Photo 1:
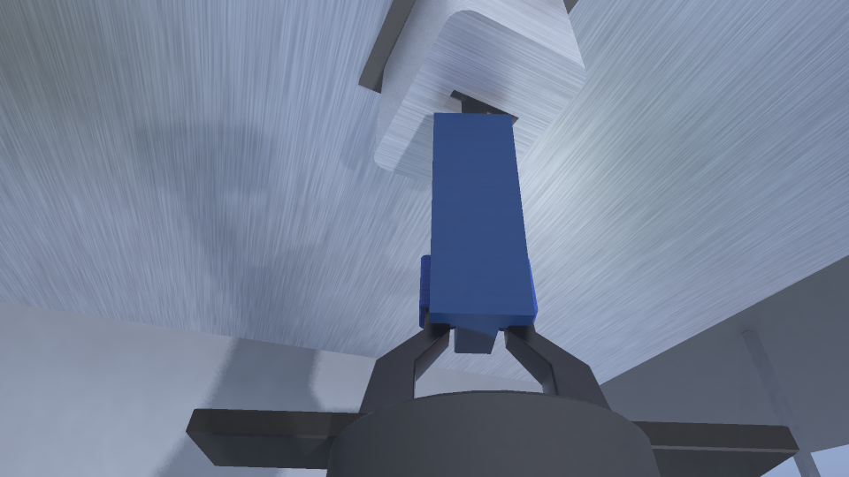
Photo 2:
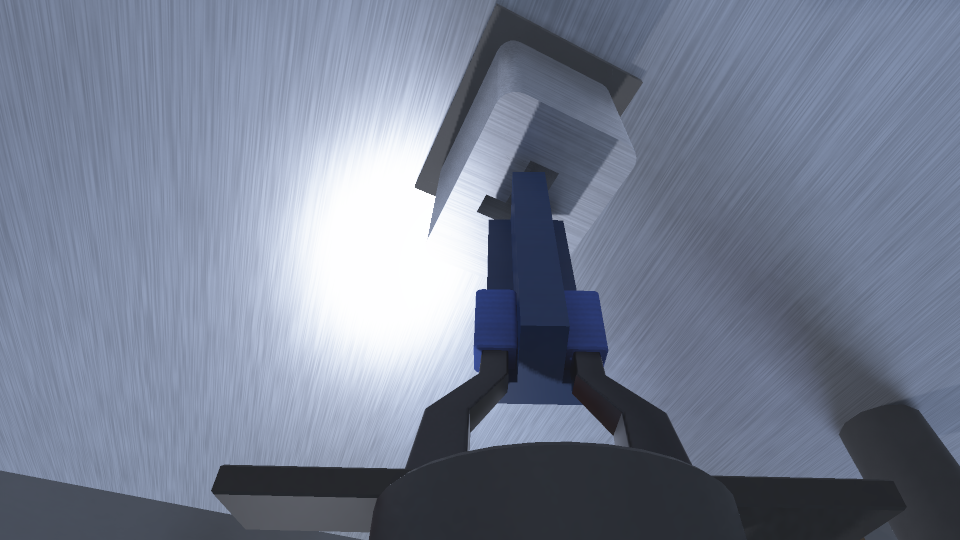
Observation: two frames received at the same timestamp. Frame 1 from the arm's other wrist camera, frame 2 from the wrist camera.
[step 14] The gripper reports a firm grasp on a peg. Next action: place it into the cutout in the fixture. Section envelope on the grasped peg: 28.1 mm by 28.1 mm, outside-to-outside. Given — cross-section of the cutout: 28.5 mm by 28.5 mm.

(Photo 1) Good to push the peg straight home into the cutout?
Not yet. Roll the peg 25° clockwise, as seen from its rear end. Then slide it straight in.
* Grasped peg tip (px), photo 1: (469, 142)
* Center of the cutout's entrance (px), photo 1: (468, 130)
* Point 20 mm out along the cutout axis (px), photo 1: (470, 166)
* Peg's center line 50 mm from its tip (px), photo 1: (473, 249)
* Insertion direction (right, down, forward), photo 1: [0.02, -0.80, 0.60]
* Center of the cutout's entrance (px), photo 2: (526, 197)
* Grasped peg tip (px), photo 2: (526, 206)
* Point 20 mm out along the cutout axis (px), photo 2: (528, 226)
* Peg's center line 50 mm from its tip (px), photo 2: (534, 291)
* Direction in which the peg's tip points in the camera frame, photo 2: [0.03, -0.60, 0.80]
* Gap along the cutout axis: 6.6 mm
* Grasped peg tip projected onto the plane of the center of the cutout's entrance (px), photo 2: (526, 197)
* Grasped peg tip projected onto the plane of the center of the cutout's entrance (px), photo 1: (468, 130)

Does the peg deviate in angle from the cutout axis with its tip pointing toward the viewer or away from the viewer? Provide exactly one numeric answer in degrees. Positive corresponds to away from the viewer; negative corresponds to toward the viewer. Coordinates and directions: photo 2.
2

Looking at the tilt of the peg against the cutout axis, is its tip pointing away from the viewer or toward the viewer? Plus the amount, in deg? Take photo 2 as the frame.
Away, 2°
